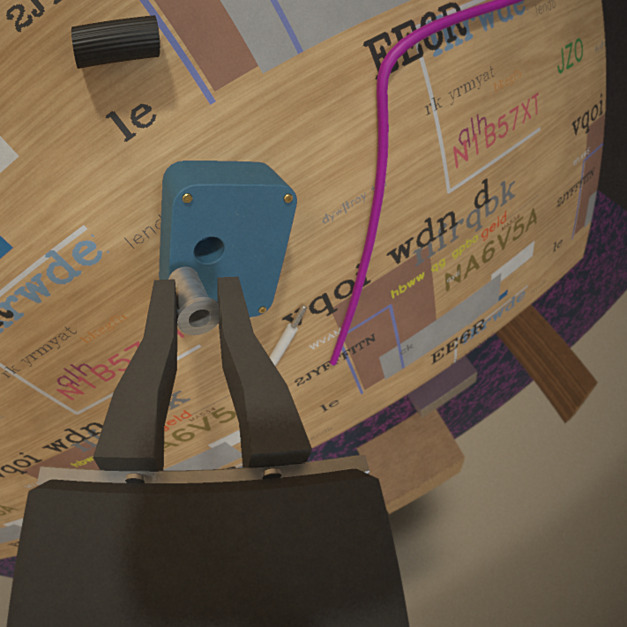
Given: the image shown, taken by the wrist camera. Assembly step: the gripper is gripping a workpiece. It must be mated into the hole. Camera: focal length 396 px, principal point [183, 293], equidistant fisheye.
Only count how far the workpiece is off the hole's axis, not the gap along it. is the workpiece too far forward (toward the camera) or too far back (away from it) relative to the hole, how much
too far back, 5.1 mm

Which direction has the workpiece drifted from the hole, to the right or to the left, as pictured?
It has drifted to the left.

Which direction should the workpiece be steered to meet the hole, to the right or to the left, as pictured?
It should be steered to the right.

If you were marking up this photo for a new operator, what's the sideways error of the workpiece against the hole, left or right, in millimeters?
Left, 14.9 mm

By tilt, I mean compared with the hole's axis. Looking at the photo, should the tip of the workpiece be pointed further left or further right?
It should be pointed further right.

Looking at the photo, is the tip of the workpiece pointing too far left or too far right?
It's pointing too far left.
